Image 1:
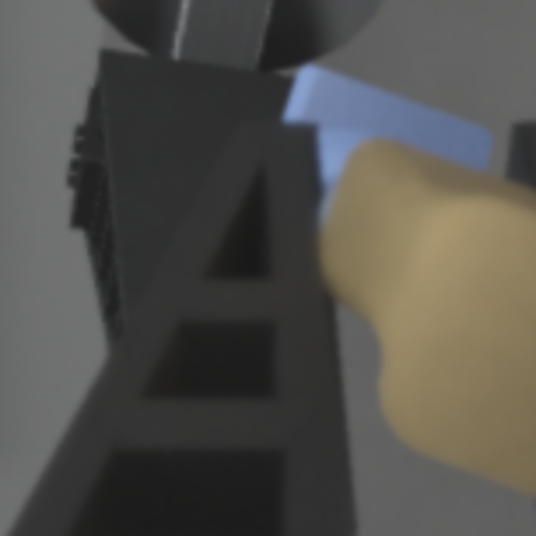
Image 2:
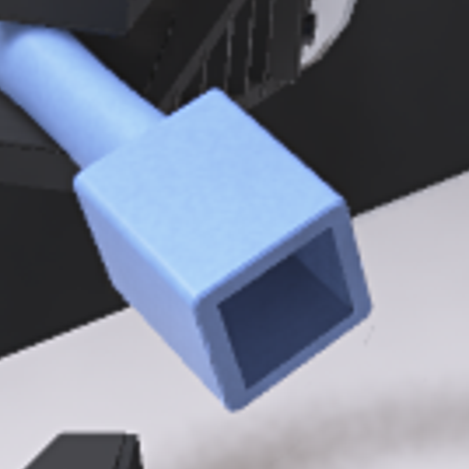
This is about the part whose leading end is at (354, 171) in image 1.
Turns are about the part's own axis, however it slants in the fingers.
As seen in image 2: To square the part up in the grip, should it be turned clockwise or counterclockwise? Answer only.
clockwise

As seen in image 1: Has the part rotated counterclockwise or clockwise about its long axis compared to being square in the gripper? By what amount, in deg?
clockwise, 20°

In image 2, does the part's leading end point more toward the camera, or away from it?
toward

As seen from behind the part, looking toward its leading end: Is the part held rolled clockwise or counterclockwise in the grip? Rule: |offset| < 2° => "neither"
clockwise

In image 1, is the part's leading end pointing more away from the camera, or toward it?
away
